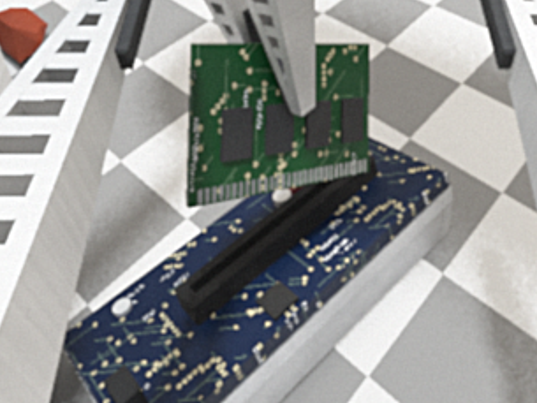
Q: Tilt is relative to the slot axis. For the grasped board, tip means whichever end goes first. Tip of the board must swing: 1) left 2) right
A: 2
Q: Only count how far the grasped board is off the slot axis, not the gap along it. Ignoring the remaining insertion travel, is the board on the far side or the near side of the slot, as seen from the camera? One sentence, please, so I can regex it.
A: It is on the near side.
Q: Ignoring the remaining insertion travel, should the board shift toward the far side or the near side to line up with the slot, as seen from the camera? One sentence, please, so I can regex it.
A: It should shift toward the far side.
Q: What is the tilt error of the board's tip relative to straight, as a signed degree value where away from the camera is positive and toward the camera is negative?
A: -24°
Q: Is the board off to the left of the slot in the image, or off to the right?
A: It's off to the right.
